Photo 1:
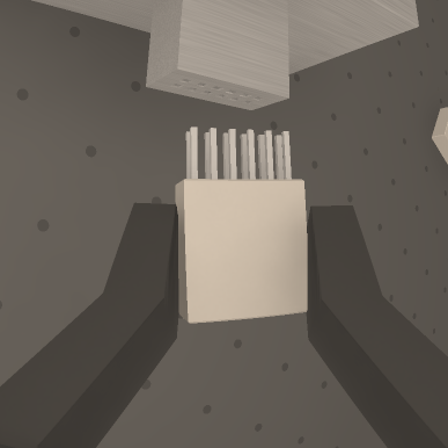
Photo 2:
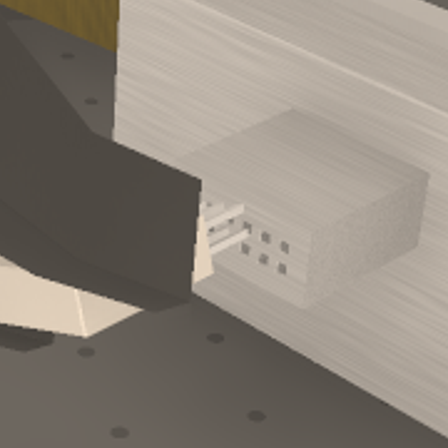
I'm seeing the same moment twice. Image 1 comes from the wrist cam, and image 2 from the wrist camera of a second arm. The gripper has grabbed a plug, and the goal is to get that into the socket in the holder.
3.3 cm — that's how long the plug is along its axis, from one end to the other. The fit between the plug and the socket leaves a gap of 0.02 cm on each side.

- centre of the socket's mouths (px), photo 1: [219, 92]
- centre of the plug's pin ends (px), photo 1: [237, 132]
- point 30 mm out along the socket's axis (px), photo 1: [216, 245]
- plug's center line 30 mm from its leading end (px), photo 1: [243, 297]
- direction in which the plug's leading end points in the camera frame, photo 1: [-0.04, -0.97, 0.25]
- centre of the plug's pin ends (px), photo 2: [195, 216]
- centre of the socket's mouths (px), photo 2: [236, 234]
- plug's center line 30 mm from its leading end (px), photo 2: [38, 289]
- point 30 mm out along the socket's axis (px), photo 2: [83, 308]
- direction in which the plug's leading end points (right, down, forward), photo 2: [0.67, -0.36, 0.65]
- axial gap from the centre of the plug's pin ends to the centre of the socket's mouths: 9.2 mm
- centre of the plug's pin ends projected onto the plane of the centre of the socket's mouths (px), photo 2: [240, 194]
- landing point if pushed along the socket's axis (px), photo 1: [238, 84]

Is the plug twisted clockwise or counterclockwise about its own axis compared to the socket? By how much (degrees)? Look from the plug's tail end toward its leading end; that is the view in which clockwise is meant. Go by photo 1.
counterclockwise, 19°

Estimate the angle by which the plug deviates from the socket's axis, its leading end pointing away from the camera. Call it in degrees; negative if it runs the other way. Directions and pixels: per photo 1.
0

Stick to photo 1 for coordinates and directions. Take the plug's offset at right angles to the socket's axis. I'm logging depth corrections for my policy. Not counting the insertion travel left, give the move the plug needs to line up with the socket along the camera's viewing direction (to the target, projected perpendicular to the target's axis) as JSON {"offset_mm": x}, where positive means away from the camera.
{"offset_mm": 5.2}

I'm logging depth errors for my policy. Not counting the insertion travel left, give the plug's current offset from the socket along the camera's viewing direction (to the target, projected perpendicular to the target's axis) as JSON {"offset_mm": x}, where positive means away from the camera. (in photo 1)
{"offset_mm": -5.2}

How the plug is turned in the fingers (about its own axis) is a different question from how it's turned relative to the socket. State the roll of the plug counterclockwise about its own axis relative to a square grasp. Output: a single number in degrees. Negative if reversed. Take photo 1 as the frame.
-18

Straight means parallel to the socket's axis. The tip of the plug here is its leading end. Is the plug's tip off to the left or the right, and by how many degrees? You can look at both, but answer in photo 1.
The left, 3°

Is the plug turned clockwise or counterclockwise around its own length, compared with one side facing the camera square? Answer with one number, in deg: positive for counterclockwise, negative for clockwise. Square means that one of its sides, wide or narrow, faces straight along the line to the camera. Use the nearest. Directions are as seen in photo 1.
-18

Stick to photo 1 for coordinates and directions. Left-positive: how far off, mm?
-3.7 mm

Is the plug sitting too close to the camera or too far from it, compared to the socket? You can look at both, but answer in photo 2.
Too close

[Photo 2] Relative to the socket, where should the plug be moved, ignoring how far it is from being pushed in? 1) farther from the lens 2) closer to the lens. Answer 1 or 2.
1
